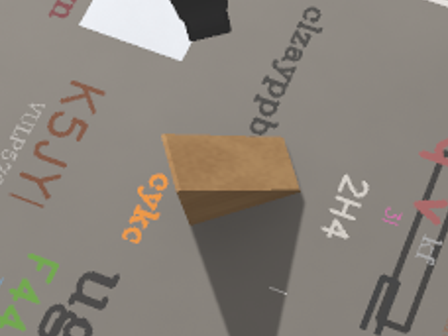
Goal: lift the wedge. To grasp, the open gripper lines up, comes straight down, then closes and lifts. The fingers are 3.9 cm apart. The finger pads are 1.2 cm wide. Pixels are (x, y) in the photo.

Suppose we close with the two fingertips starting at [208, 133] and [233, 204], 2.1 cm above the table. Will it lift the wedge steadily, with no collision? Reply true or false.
true
